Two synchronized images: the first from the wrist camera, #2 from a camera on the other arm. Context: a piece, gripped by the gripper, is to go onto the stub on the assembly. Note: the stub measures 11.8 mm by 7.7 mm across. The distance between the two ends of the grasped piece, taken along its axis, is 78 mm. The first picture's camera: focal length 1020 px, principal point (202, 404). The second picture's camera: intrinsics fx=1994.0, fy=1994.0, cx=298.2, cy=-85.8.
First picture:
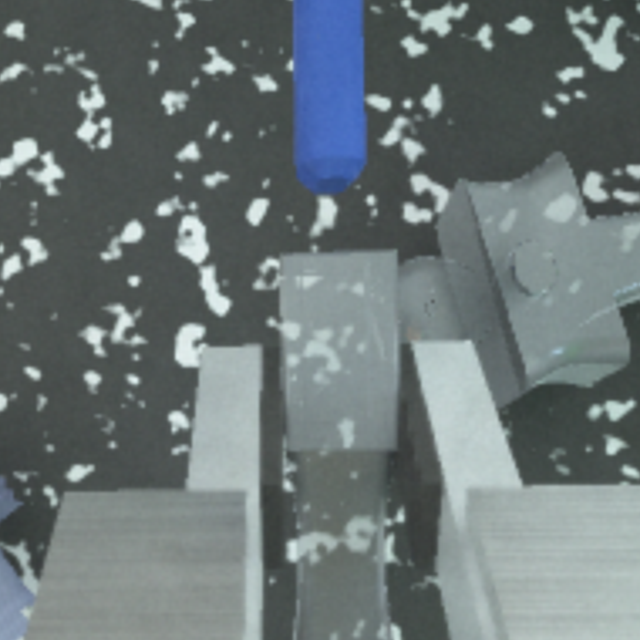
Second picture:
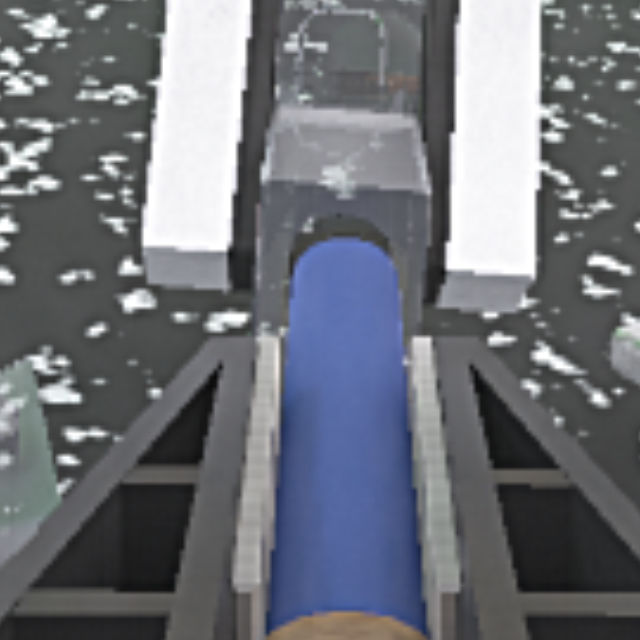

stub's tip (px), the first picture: (330, 186)
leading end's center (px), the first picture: (334, 264)
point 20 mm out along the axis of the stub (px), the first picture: (333, 353)
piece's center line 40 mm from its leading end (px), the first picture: (341, 597)
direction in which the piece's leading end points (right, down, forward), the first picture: [-0.02, -1.00, 0.04]
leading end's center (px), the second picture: (338, 289)
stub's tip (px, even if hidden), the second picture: (345, 309)
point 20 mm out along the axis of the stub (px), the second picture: (344, 225)
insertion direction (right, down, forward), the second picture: [-0.02, 0.15, -0.99]
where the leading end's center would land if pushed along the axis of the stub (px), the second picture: (338, 331)
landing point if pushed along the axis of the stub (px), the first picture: (332, 189)

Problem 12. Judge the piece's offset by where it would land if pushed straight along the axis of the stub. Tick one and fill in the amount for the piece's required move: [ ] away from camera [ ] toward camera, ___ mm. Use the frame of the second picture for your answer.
Toward camera, 1.7 mm

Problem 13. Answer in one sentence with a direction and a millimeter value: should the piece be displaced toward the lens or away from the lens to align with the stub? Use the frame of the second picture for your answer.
It should be displaced 1.7 mm toward the lens.

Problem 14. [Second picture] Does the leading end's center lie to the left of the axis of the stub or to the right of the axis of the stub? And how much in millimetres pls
left, 0.5 mm

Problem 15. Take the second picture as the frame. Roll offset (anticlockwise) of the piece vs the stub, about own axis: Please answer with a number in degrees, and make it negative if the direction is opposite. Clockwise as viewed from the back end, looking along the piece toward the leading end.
+5

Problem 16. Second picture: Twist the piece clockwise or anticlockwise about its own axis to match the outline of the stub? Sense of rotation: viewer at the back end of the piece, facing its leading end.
clockwise
